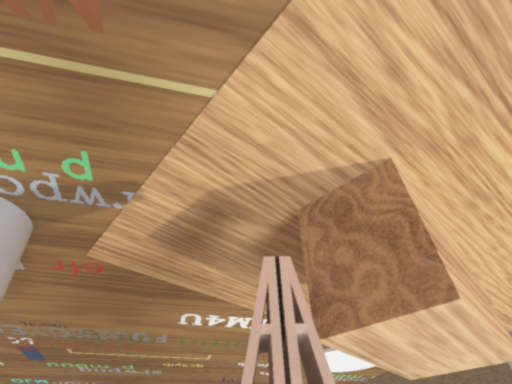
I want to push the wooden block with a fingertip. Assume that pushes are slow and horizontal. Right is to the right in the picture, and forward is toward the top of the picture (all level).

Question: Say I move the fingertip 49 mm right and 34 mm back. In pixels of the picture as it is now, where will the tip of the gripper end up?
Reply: [383, 302]

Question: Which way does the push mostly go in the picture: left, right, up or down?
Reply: right

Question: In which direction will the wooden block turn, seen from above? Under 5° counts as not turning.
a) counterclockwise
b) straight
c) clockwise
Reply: b

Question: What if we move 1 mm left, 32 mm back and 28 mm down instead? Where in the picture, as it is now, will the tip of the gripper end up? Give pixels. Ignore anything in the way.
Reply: [266, 248]

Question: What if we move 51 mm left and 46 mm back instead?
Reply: [161, 317]

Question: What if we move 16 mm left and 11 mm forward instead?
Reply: [230, 248]
